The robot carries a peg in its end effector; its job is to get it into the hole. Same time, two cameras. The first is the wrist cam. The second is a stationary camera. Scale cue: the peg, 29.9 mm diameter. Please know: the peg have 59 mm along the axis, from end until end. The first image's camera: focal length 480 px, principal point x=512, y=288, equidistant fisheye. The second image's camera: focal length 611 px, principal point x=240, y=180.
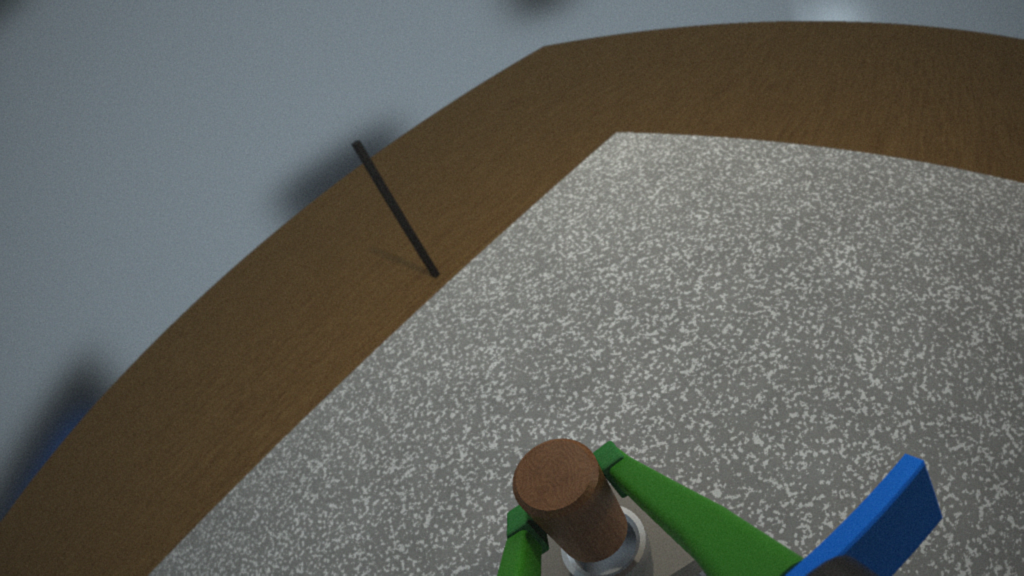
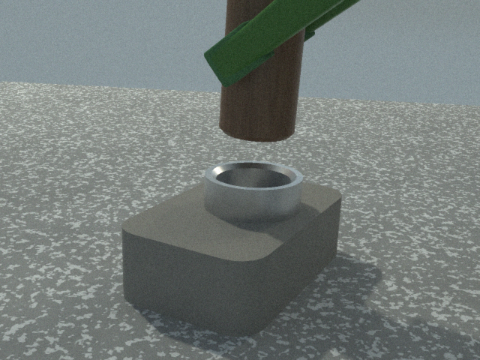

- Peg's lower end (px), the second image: x=256, y=133
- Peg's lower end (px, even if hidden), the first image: x=593, y=531
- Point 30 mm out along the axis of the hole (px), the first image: x=585, y=520
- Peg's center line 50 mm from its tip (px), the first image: x=560, y=485
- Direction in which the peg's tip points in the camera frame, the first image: [0.36, 0.71, 0.60]
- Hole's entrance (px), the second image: x=253, y=174
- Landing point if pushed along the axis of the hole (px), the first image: x=602, y=543
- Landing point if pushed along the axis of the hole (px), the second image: x=254, y=174
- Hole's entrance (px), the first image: x=602, y=542
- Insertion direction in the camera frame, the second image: [-0.04, 0.95, 0.30]
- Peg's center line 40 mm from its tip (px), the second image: x=265, y=30
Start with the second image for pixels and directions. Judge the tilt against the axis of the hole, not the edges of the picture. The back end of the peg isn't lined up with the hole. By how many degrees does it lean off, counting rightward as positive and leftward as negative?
+2°
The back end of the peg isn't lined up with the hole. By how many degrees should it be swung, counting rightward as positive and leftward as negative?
-2°
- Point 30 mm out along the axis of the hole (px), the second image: x=257, y=100
